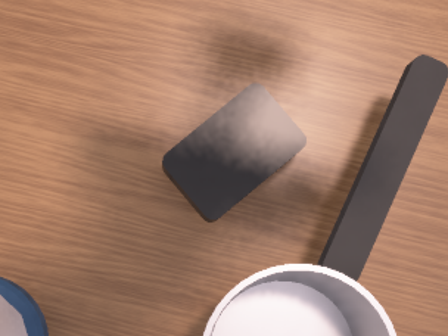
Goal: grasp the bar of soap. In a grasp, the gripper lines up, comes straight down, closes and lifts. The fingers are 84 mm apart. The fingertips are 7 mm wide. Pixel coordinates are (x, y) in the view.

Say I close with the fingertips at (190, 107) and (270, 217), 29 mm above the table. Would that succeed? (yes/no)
no
